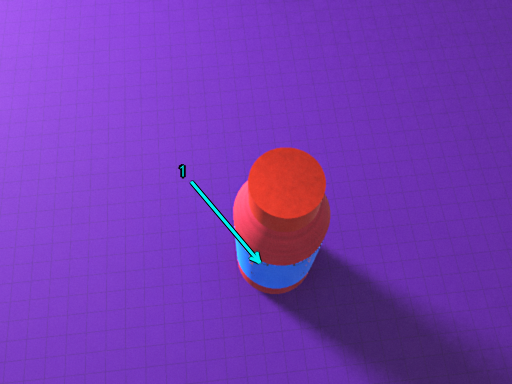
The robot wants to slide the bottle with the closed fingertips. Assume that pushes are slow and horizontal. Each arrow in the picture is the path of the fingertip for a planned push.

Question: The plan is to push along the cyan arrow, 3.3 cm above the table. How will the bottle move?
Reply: It slides along, and stays upright.

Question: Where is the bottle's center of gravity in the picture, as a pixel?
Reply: [278, 231]
